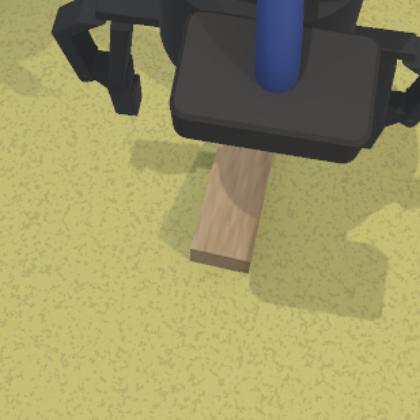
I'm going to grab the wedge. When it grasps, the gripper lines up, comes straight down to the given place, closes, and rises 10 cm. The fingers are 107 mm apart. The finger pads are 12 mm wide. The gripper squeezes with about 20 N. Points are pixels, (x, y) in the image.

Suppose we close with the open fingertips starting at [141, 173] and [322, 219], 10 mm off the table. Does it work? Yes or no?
Yes
